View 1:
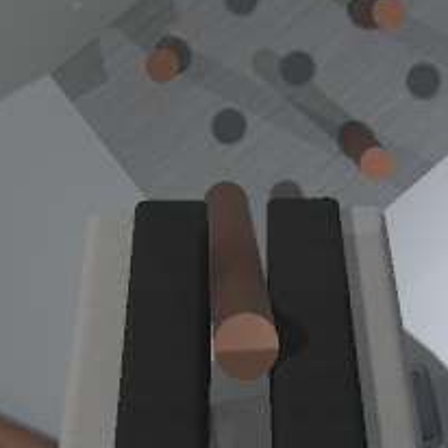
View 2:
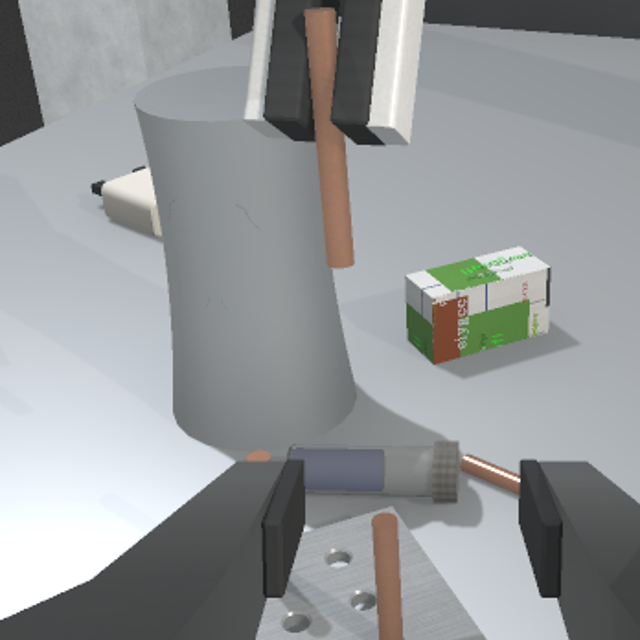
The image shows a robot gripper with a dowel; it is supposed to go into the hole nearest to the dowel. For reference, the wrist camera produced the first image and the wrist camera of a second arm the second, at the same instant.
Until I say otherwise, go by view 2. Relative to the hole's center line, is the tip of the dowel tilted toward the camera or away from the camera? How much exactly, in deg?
Toward, 5 degrees
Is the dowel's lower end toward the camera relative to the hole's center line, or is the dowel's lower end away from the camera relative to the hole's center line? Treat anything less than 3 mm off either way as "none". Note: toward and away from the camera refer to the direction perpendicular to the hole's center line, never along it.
none
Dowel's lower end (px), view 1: (225, 204)
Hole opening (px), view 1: (229, 126)
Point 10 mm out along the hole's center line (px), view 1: (229, 132)
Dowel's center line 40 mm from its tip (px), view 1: (242, 324)
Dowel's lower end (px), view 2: (340, 263)
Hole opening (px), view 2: (363, 599)
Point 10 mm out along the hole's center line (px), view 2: (361, 565)
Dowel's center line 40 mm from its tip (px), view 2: (322, 41)
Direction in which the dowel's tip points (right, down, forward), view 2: [0.05, 0.90, 0.44]
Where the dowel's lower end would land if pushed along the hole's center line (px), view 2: (364, 597)
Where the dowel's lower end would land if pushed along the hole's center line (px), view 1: (229, 129)
